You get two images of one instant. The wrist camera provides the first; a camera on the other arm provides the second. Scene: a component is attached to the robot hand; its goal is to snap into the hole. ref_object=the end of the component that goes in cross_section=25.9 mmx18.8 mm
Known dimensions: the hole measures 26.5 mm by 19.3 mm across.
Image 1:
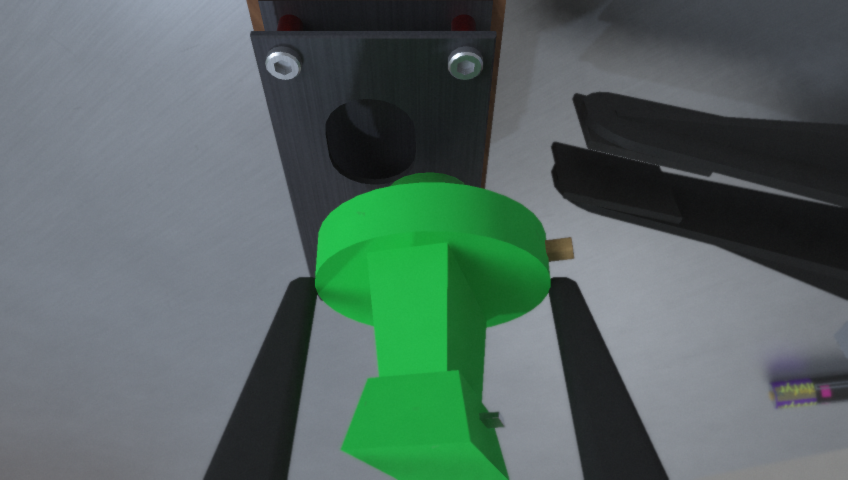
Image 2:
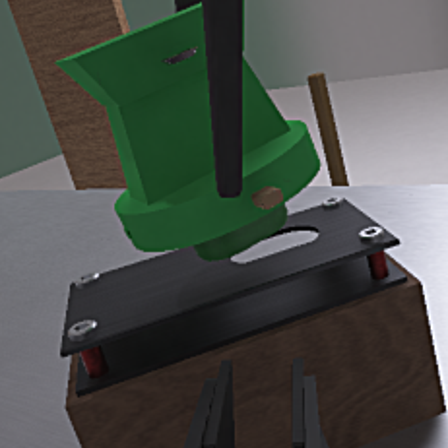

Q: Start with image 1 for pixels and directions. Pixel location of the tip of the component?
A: (431, 203)
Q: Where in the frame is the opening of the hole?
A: (371, 144)
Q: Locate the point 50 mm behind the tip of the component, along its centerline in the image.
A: (435, 434)
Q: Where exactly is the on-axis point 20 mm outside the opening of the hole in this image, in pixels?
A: (366, 217)
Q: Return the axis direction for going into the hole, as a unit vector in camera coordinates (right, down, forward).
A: [0.00, -0.81, 0.59]
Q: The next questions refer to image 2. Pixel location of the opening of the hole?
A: (274, 243)
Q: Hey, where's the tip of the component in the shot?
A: (244, 235)
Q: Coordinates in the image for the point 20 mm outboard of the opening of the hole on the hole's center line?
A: (256, 176)
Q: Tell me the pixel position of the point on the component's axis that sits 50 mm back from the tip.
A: (160, 50)
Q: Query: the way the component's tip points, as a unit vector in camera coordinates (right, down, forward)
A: [0.34, 0.87, 0.36]
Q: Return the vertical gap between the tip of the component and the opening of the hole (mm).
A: 9.4 mm
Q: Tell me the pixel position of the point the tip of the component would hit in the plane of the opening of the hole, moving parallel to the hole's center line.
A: (253, 268)
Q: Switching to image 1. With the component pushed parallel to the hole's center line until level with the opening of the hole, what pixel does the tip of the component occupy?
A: (431, 171)
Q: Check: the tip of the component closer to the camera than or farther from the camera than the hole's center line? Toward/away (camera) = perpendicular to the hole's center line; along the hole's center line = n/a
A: farther
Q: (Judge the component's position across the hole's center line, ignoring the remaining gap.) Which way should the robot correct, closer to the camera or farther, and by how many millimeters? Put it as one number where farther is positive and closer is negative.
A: -8.1 mm
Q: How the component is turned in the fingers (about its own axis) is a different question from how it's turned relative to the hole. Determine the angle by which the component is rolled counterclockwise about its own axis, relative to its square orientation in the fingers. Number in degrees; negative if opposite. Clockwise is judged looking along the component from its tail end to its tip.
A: 15
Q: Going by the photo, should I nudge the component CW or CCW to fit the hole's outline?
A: Nudge it 15° CW.
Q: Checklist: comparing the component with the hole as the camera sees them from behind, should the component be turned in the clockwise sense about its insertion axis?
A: Yes
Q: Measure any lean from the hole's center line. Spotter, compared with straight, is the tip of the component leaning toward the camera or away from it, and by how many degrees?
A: Toward the camera, 8°
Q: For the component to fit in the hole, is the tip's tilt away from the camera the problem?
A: No
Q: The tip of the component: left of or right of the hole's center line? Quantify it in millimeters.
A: right, 13.5 mm
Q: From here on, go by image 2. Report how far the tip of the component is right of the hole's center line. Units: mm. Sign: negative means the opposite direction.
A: -7.1
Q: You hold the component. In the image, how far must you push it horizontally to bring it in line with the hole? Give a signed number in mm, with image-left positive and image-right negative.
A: -7.1 mm
